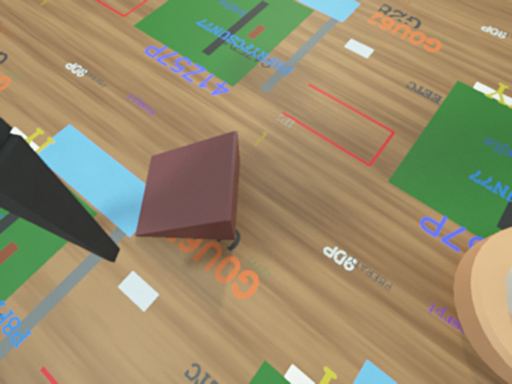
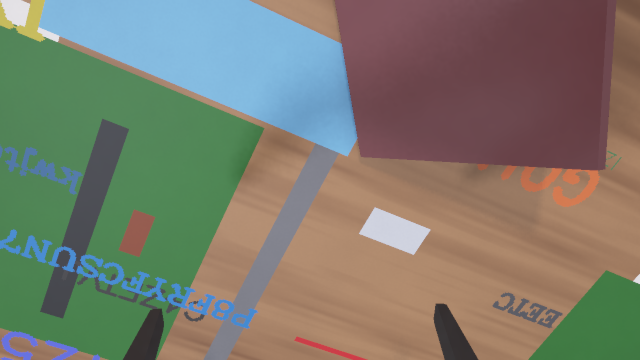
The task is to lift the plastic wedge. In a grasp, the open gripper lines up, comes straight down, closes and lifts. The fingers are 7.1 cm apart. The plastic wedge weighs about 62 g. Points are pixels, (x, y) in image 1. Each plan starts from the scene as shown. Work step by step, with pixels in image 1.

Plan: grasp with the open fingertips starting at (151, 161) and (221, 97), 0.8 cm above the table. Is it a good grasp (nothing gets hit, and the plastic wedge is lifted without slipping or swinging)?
Way in: clear.
The fingers overlap it by 0.1 cm from their tips.
They meet a corner or a slope.
That's too steep for friction to hold.
Answer: No.

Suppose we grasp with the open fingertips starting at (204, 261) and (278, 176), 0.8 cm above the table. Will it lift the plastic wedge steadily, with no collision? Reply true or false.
Way in: clear.
The fingers overlap it by 2.7 cm from their tips.
They meet a corner or a slope.
That's too steep for friction to hold.
Answer: false
